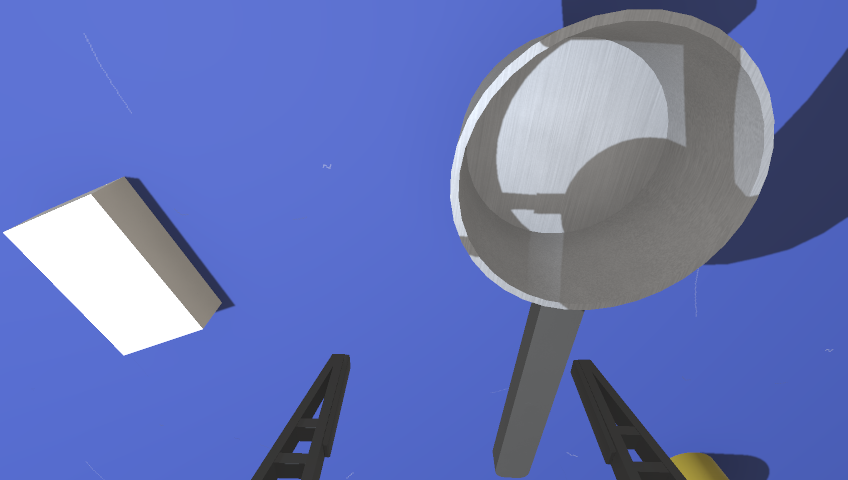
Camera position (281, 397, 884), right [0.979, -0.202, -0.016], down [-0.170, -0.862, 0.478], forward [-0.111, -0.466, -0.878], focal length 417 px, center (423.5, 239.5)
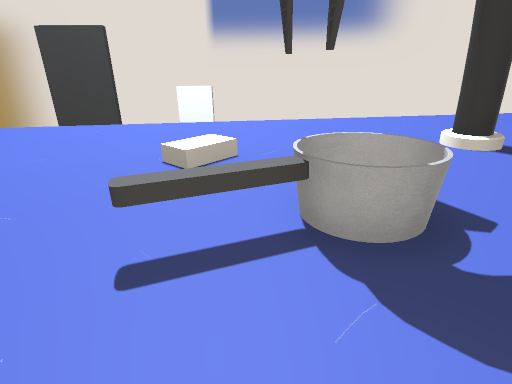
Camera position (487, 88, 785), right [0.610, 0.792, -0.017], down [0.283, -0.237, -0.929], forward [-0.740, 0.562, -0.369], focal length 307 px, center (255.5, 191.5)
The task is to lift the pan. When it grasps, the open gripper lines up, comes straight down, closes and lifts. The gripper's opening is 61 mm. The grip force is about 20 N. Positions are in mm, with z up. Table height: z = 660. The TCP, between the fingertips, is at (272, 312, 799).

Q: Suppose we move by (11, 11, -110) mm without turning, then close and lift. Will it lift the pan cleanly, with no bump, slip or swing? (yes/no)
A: no
